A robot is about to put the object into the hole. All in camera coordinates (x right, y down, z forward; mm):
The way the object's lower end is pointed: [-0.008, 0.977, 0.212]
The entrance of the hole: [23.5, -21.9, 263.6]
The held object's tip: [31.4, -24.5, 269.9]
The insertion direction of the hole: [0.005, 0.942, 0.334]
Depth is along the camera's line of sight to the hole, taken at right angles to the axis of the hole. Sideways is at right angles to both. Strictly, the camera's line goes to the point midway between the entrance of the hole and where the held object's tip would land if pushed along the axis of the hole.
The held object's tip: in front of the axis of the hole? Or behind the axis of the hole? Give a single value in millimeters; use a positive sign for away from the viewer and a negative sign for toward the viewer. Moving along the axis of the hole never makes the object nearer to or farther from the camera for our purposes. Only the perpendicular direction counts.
7.6
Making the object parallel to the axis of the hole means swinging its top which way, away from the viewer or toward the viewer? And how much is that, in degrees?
7.3° toward
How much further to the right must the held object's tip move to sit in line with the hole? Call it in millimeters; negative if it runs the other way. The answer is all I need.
-7.1
